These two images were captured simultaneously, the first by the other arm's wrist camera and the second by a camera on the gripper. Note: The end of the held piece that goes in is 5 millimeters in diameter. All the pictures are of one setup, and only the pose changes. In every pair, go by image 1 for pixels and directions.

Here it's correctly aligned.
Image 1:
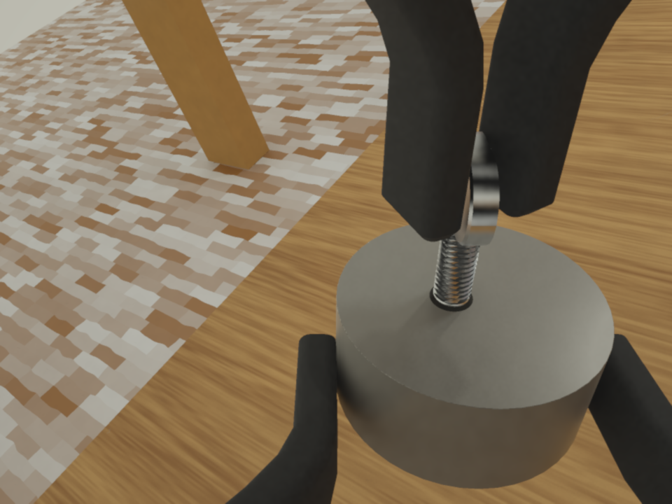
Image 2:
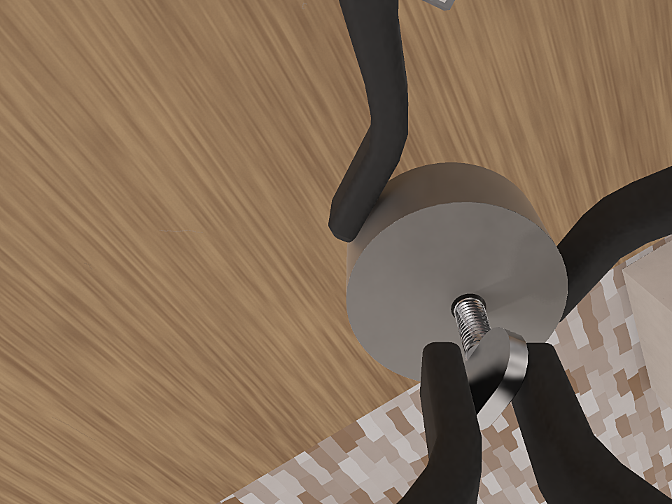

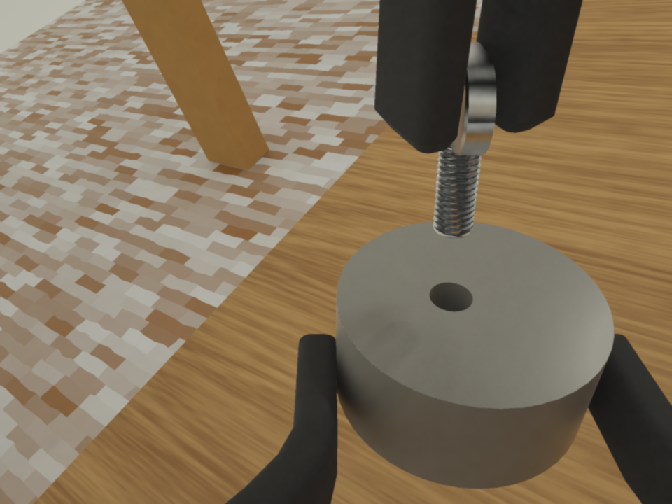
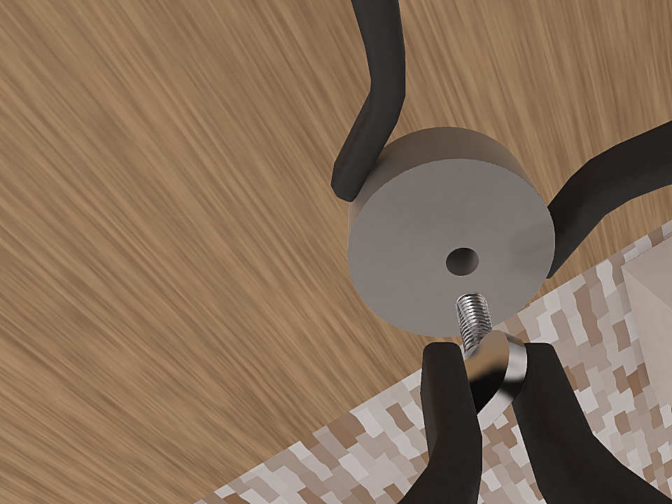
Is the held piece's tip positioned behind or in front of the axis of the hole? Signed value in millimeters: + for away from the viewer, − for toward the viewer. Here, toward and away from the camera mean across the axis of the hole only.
1
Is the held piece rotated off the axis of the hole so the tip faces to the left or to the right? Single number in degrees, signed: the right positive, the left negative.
3
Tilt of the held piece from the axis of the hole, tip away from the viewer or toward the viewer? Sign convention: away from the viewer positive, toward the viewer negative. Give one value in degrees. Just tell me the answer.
-5
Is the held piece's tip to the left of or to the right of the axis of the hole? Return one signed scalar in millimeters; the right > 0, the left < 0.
-1
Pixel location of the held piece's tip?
[452, 229]
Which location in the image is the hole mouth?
[451, 296]
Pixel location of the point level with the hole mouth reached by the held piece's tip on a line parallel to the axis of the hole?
[443, 288]
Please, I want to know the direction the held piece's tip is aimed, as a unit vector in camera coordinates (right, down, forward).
[0.02, 0.84, 0.54]

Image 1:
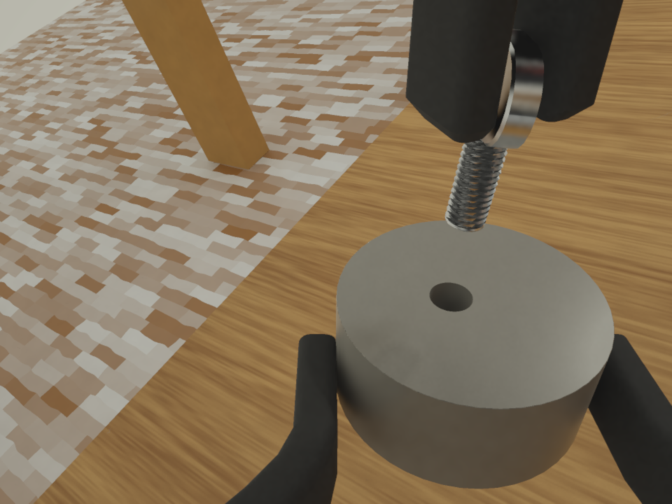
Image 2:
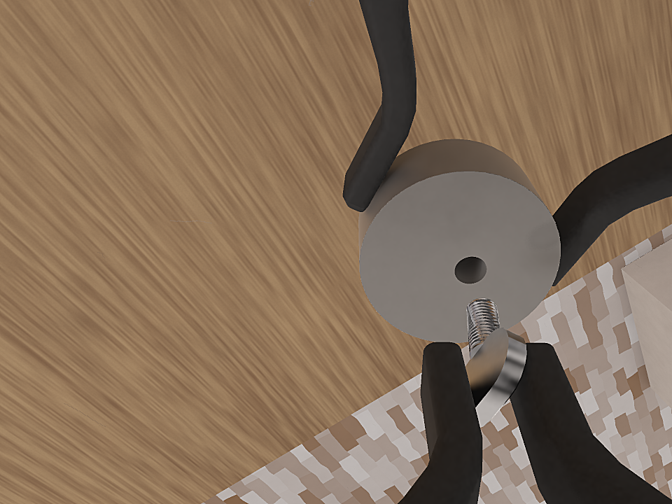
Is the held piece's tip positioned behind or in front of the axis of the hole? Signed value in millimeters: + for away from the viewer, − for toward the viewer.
0
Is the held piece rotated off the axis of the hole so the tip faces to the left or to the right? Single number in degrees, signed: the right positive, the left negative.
-5
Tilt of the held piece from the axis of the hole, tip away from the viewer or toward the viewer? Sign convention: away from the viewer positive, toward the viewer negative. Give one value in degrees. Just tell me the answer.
-5
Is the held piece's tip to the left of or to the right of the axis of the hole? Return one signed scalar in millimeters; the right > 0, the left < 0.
0
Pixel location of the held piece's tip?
[464, 221]
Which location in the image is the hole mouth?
[451, 296]
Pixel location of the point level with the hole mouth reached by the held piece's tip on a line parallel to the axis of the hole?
[451, 295]
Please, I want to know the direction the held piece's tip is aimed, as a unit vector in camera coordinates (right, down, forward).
[-0.11, 0.82, 0.56]

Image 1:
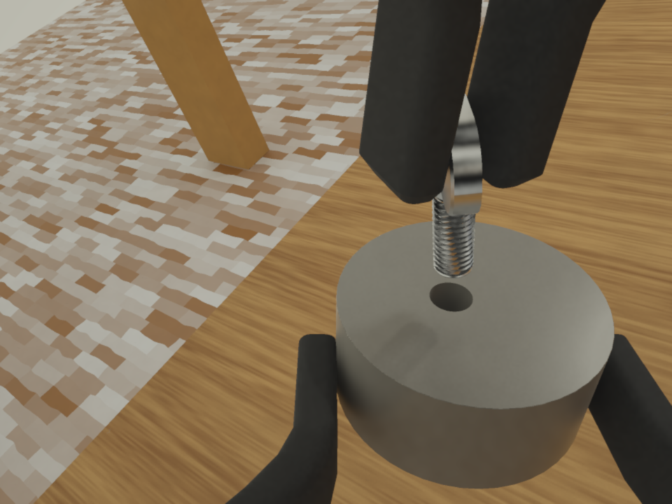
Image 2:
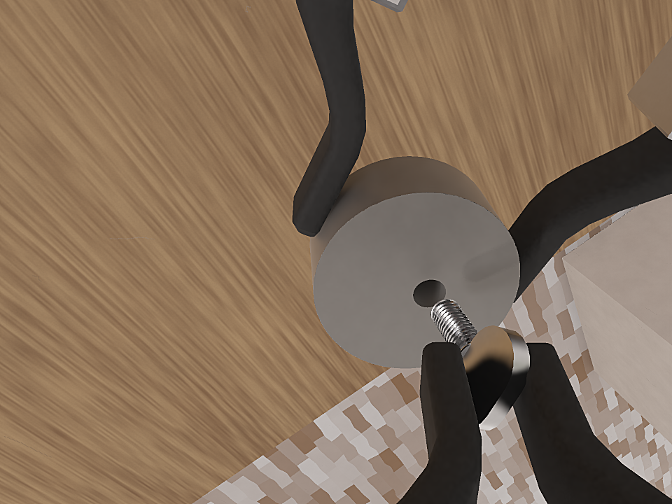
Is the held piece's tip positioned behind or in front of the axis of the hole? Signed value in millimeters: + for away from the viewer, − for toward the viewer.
-1
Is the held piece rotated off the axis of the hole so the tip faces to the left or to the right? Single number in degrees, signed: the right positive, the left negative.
6
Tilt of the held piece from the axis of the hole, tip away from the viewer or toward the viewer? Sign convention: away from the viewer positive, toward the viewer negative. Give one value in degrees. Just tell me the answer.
5
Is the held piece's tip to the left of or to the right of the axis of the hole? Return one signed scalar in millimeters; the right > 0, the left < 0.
0
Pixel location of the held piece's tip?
[453, 265]
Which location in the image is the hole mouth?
[451, 296]
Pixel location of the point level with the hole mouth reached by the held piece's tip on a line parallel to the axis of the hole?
[447, 302]
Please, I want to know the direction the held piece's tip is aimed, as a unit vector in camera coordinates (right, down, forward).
[0.13, 0.74, 0.66]
